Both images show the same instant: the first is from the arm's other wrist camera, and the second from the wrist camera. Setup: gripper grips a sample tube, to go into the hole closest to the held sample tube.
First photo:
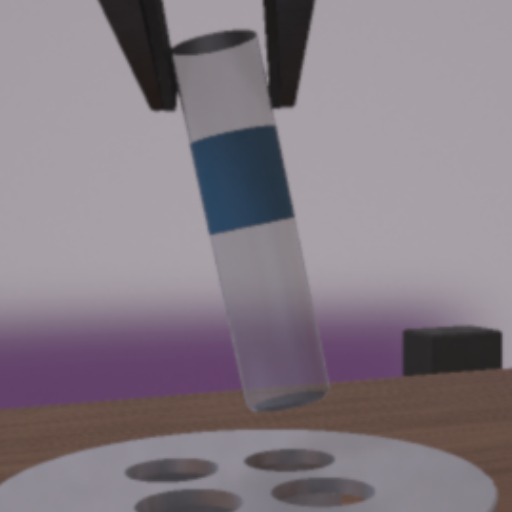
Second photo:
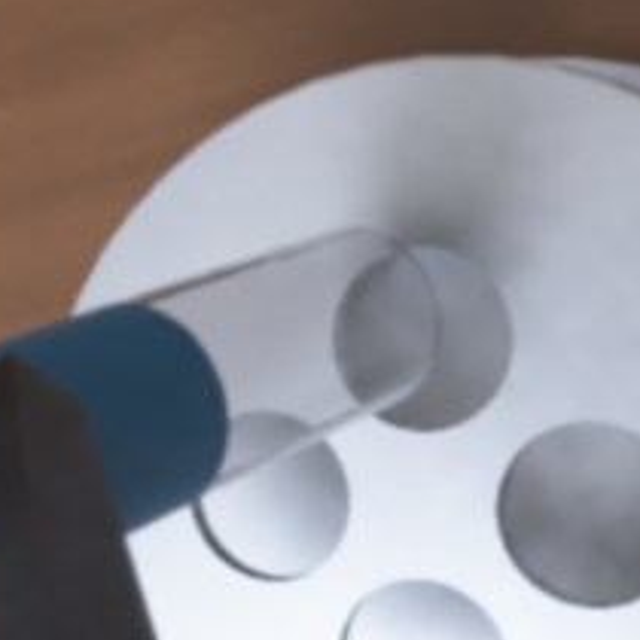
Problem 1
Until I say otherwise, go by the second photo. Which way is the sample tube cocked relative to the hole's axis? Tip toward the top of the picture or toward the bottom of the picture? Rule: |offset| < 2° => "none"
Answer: up

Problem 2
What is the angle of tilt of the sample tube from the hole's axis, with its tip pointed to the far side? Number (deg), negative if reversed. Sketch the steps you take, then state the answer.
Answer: Tip at [360, 316]
30 mm back along its center line: [147, 405]
If it were straight, that would be at [201, 362]
The difference has a component of 68.0 px to the far side
At about 12.94 px/mm, that's 68.0 / 12.94 = 5.3 mm
Its back end leans asin(5.3 / 30) = 10° that way, so its tip points to the near side
Answer: -10
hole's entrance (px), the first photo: [289, 459]
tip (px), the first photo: [289, 401]
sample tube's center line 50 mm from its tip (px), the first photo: [229, 117]
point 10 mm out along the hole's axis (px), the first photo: [288, 402]
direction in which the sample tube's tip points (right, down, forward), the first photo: [0.20, 0.97, 0.12]
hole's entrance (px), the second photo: [420, 340]
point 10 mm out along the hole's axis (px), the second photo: [379, 354]
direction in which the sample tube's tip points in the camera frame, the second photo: [0.64, -0.28, 0.71]
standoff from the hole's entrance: 9.7 mm
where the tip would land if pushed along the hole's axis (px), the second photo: [401, 304]
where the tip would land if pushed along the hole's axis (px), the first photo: [290, 454]

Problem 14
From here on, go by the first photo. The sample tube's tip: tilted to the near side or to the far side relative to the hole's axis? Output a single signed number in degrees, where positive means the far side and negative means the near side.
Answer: 1
